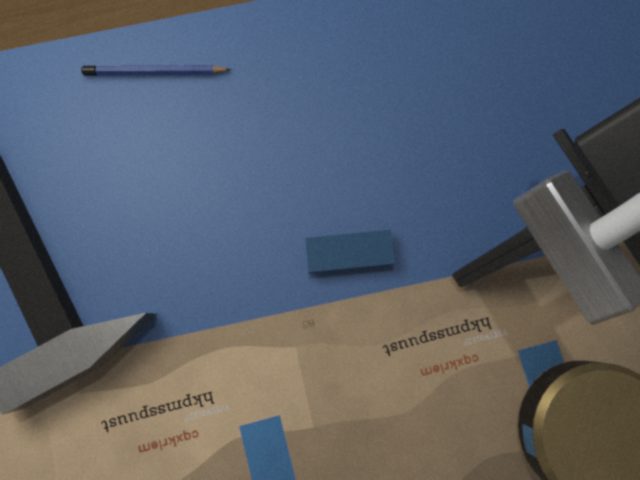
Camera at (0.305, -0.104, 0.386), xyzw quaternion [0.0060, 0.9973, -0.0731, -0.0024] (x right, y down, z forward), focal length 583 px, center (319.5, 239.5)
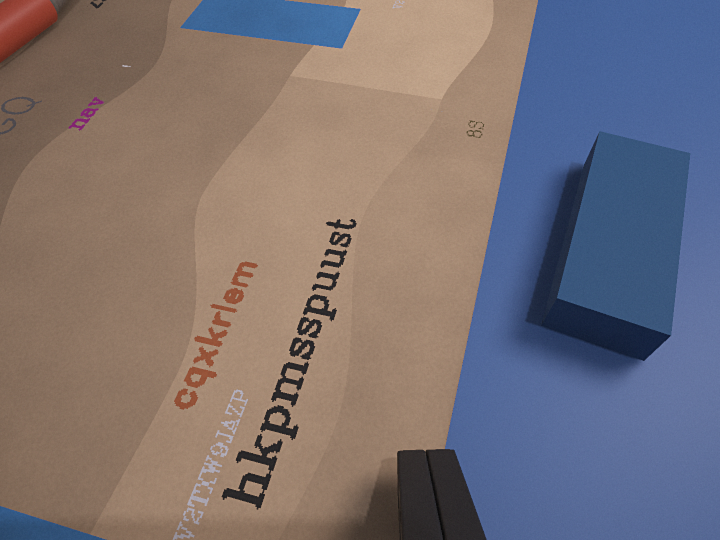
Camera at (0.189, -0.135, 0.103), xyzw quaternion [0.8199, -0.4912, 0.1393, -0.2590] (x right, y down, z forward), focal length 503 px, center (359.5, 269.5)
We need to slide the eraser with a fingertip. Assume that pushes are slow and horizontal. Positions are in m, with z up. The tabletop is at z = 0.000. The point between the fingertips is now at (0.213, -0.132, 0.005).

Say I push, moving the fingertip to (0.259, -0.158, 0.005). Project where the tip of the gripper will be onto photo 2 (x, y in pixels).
(621, 326)

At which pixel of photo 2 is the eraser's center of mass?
(619, 234)

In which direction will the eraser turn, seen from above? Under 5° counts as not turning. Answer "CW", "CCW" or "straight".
CCW
